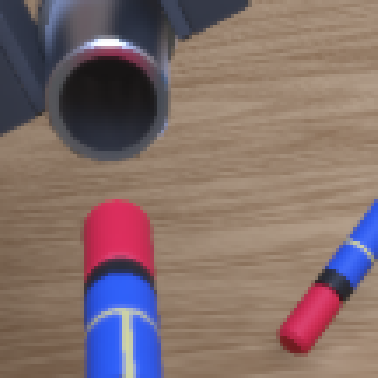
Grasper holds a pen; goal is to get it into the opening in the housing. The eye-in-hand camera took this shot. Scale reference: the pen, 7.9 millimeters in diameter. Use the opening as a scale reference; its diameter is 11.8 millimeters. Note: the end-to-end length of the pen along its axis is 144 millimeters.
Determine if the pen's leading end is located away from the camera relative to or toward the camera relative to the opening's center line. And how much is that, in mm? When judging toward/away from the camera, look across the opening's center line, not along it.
Away, 7.2 mm

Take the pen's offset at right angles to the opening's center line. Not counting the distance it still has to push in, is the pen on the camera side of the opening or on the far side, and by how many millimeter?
On the far side, 7.2 mm.

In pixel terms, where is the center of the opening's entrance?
(108, 104)

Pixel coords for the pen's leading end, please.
(117, 228)

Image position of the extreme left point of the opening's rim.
(59, 104)

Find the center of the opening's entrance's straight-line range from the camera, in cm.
26.0 cm

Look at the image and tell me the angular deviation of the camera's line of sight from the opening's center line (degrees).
22°

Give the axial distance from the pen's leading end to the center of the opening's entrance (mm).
18.0 mm

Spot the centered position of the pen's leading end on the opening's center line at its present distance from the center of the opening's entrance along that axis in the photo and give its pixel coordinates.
(110, 168)

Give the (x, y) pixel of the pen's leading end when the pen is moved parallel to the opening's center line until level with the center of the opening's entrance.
(115, 162)
